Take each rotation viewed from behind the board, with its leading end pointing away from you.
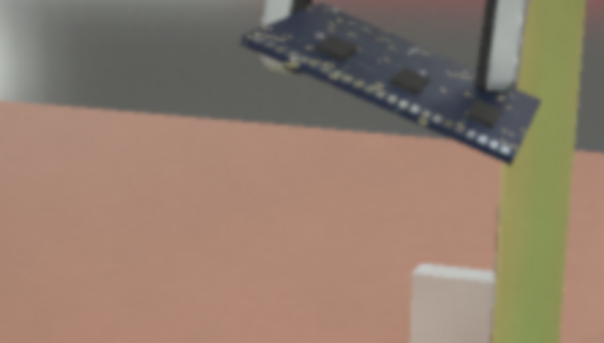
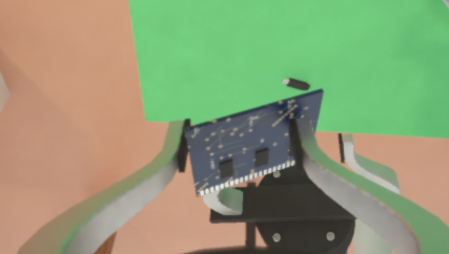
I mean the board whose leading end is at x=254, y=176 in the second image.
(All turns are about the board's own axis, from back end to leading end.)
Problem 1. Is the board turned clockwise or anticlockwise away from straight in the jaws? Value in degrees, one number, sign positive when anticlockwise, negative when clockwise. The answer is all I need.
18.0
